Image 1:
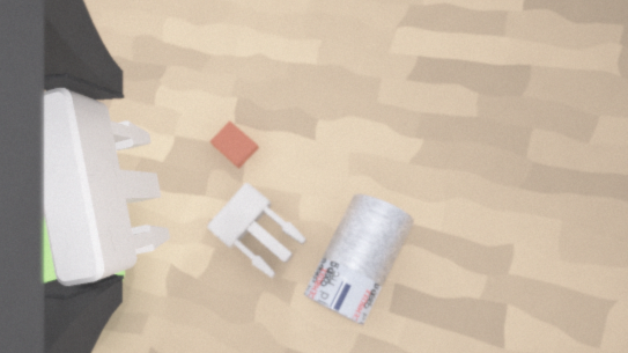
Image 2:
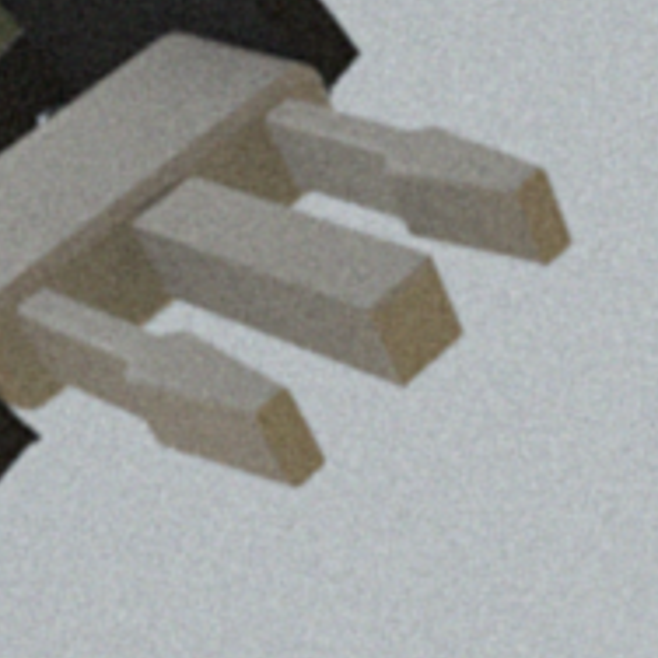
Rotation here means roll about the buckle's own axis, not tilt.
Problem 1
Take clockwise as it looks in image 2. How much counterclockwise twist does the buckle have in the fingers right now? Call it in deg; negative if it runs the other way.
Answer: -12
